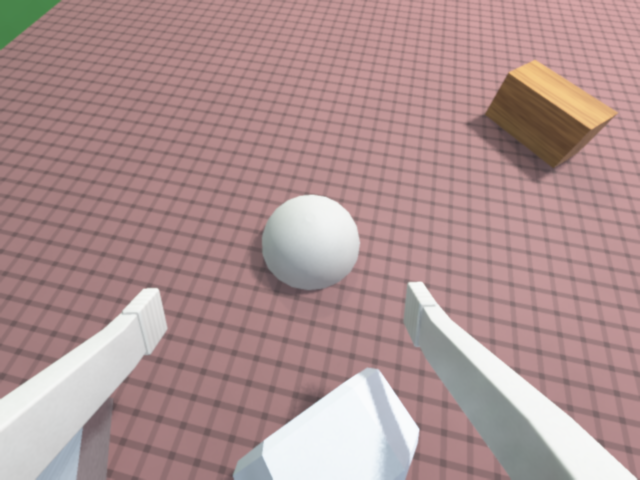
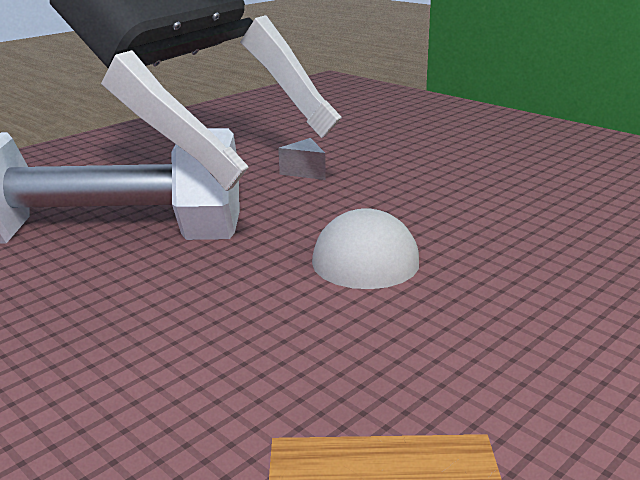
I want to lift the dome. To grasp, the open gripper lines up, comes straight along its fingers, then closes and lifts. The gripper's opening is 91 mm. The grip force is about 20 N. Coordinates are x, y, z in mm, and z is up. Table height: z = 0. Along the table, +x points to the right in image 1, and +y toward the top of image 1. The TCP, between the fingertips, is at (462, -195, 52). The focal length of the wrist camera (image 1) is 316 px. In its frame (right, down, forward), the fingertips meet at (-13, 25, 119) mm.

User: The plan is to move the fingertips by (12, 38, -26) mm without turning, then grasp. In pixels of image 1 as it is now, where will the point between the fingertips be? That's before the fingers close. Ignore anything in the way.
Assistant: (316, 248)

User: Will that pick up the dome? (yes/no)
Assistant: no
